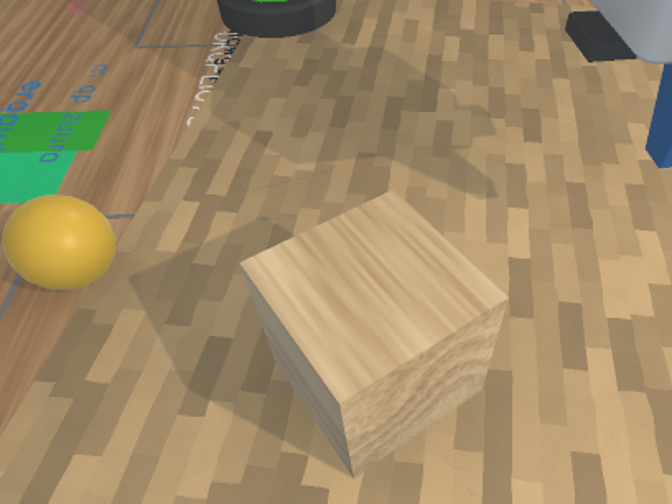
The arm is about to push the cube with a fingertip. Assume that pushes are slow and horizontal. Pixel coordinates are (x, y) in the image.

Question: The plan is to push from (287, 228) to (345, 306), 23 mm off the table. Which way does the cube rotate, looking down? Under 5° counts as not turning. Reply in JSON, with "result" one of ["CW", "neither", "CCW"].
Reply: {"result": "neither"}
